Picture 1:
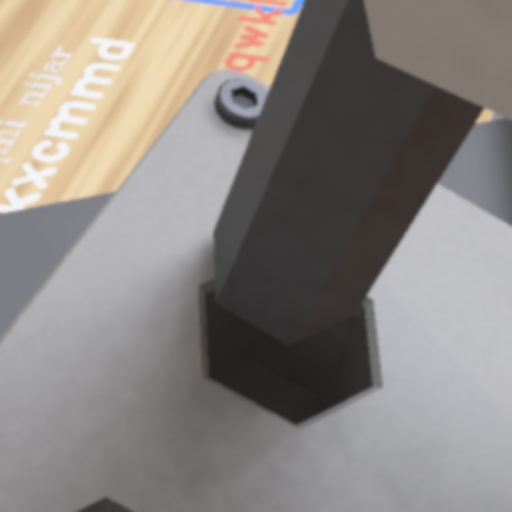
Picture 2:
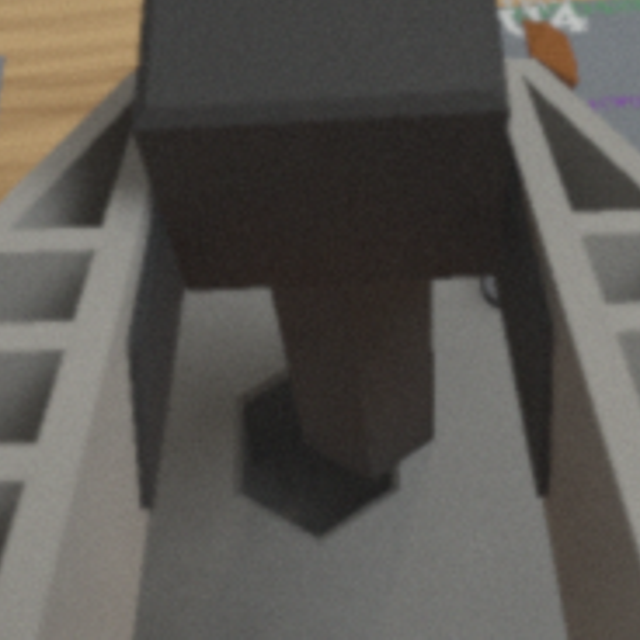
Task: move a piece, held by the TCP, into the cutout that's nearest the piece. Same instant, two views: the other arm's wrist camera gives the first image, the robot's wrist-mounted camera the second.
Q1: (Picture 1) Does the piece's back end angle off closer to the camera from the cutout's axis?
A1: Yes
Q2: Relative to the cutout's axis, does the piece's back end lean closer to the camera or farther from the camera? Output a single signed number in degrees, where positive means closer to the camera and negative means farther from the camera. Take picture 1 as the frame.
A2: 3
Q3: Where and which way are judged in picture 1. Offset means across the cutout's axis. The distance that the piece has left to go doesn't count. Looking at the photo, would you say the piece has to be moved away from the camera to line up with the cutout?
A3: No
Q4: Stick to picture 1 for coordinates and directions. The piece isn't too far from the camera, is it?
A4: Yes, it is.
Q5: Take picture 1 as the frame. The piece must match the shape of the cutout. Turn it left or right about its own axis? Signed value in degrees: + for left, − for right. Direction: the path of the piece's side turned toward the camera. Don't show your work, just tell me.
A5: 0
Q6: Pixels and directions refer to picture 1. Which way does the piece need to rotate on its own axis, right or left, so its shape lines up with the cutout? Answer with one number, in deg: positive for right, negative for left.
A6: 0
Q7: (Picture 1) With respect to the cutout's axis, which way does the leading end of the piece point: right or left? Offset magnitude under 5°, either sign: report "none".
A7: none
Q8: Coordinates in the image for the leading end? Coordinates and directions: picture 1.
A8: (284, 273)
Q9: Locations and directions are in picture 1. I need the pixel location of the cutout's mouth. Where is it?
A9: (291, 337)
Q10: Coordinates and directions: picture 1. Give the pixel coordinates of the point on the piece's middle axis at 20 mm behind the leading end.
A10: (336, 172)
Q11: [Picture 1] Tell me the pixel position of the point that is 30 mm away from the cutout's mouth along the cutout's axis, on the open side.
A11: (370, 167)
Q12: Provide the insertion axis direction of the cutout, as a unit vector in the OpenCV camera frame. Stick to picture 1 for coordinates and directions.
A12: [-0.38, 0.45, 0.81]
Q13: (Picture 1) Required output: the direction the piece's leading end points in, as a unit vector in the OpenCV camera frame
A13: [-0.40, 0.40, 0.83]
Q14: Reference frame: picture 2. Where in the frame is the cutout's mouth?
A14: (316, 443)
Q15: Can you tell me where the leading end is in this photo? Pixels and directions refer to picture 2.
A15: (368, 403)
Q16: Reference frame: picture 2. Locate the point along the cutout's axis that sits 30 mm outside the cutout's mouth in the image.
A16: (309, 336)
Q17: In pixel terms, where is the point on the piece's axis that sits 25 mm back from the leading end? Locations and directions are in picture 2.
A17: (359, 323)
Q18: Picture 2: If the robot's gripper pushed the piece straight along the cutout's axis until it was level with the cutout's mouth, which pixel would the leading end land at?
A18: (368, 405)
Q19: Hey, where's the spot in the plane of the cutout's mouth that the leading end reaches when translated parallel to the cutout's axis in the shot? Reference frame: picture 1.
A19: (283, 276)
